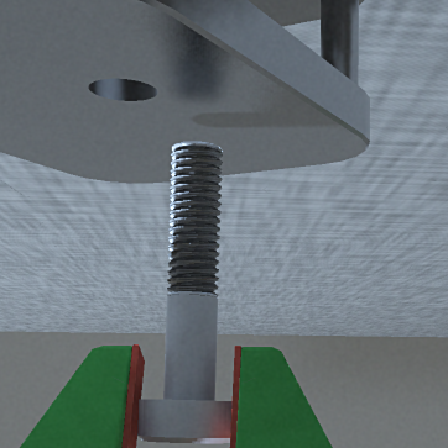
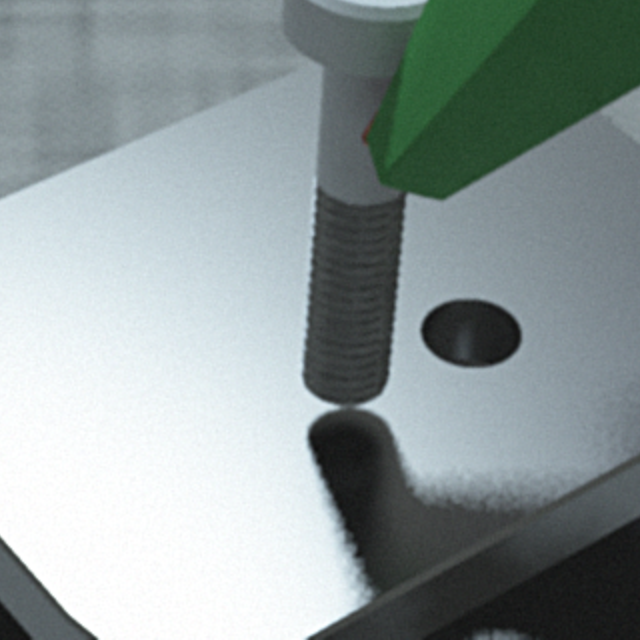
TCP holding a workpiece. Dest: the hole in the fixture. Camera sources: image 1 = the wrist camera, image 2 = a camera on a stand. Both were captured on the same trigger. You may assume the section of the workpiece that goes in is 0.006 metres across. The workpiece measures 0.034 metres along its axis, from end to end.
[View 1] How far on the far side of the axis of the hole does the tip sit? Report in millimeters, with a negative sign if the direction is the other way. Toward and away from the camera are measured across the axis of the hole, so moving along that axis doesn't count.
9.0
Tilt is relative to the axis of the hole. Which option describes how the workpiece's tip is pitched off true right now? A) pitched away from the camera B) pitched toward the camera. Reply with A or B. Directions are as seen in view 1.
A
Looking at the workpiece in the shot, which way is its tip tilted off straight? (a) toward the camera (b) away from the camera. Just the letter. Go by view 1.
b
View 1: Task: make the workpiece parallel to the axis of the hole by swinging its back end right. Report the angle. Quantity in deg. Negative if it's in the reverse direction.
1.4
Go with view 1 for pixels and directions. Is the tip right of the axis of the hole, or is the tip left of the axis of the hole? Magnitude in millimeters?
8.0 mm right
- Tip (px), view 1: [197, 148]
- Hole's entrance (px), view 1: [123, 90]
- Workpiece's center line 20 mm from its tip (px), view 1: [191, 321]
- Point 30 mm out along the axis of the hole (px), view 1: [120, 379]
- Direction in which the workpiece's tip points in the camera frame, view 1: [0.03, -1.00, 0.04]
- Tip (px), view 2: [344, 378]
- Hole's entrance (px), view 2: [471, 333]
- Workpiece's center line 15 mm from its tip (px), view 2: [359, 202]
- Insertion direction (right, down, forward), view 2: [-0.02, 0.78, 0.62]
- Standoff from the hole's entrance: 3.2 mm
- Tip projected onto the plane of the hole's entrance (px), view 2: [342, 413]
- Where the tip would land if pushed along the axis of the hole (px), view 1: [197, 120]
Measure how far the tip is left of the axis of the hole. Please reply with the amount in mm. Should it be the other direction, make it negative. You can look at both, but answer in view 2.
8.3
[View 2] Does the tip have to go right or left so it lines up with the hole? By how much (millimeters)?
8.3 mm right
